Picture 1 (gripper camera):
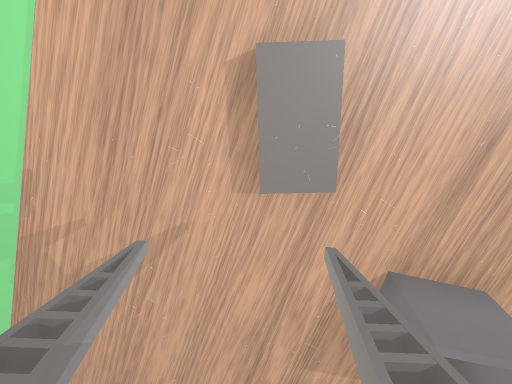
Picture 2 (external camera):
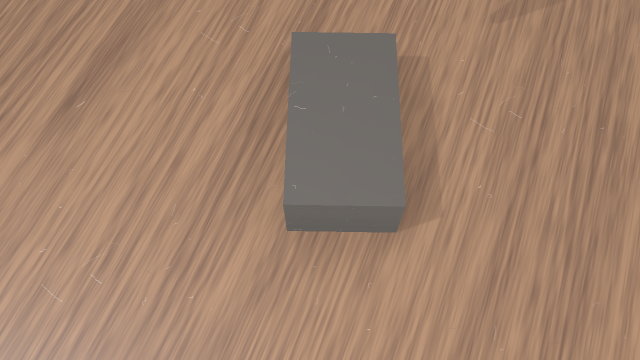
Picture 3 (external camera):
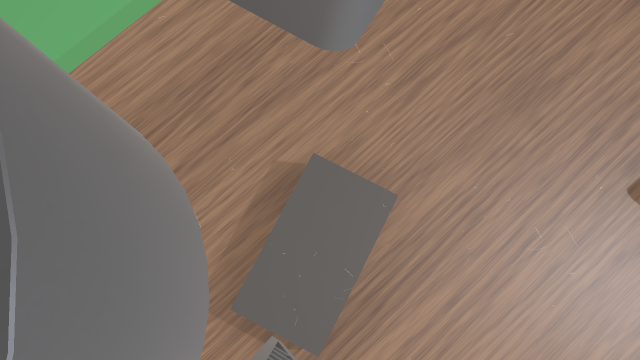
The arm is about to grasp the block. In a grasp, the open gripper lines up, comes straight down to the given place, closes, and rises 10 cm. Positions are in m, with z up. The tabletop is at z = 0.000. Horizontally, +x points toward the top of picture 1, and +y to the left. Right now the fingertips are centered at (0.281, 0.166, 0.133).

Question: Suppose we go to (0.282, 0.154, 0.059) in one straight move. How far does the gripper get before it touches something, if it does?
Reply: All the way
